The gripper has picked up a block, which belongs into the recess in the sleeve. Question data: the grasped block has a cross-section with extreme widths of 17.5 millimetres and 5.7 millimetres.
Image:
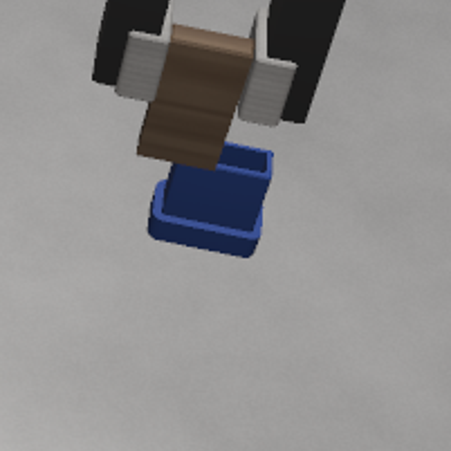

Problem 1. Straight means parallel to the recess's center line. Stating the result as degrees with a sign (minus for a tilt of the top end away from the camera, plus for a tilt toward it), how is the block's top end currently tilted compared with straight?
+2°
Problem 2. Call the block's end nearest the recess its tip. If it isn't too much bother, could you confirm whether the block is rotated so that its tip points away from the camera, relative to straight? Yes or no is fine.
Yes
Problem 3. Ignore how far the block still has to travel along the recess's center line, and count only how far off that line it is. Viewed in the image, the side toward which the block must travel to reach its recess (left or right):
Right
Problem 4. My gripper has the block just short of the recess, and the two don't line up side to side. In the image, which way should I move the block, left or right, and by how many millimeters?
Right, 10.4 mm
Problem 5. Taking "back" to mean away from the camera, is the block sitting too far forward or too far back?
too far forward
